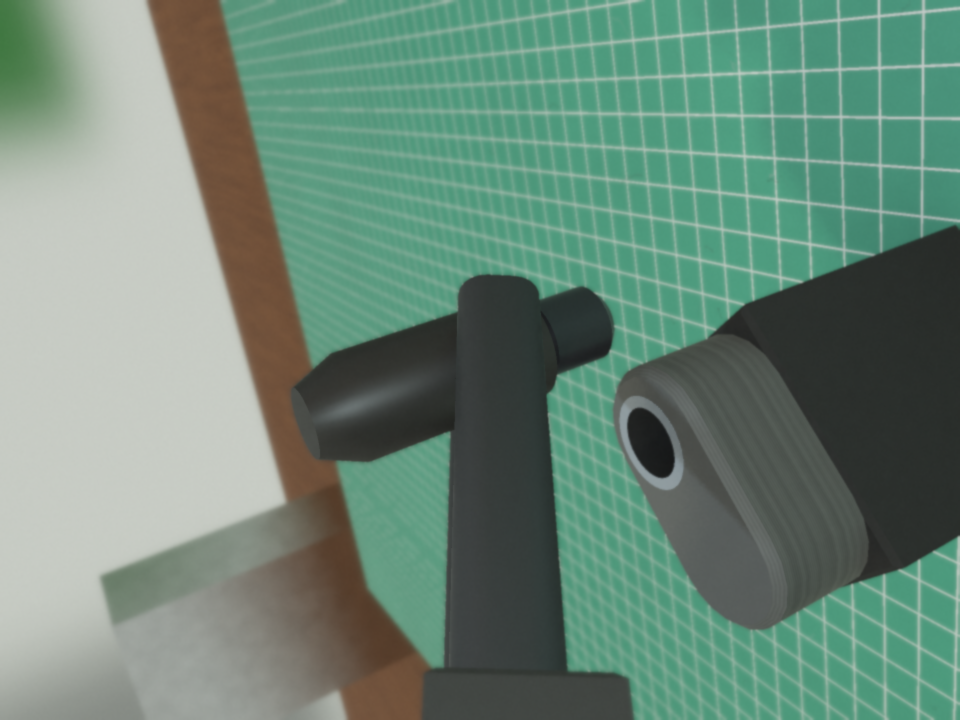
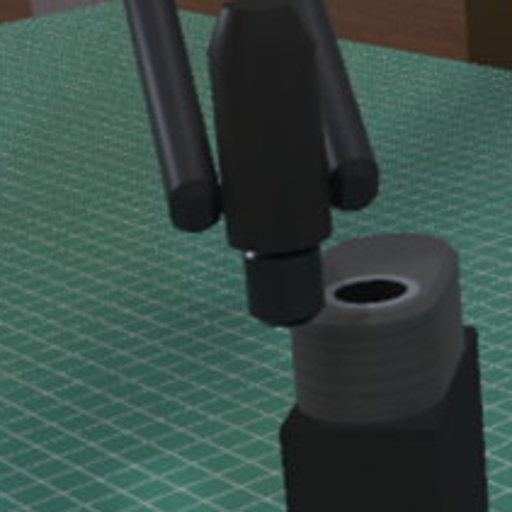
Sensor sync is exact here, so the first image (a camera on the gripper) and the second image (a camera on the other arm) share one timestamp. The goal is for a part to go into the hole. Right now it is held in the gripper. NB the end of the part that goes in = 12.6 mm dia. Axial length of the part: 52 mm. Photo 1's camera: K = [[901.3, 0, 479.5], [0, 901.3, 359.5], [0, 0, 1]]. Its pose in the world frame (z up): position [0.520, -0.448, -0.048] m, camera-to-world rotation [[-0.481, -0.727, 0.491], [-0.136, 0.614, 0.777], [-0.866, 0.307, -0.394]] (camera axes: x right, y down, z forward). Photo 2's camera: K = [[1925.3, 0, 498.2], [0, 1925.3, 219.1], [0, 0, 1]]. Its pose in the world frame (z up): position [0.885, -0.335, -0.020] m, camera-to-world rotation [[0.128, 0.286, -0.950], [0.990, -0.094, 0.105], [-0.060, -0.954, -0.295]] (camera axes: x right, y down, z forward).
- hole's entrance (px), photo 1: (650, 442)
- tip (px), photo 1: (598, 319)
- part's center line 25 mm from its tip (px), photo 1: (467, 365)
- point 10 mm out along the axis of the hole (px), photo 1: (602, 463)
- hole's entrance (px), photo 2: (370, 291)
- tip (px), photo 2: (288, 318)
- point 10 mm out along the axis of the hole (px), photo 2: (365, 236)
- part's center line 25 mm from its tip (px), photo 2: (273, 170)
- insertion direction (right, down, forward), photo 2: [0.06, 0.95, 0.30]
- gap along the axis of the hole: 3.0 mm
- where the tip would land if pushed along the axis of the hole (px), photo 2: (289, 335)
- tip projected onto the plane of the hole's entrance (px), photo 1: (613, 314)

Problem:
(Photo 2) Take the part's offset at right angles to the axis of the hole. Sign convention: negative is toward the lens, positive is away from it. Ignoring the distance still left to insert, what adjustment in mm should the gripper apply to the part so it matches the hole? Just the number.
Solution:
18.1

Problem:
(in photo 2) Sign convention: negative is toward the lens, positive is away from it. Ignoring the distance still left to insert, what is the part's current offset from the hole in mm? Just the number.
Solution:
-18.1
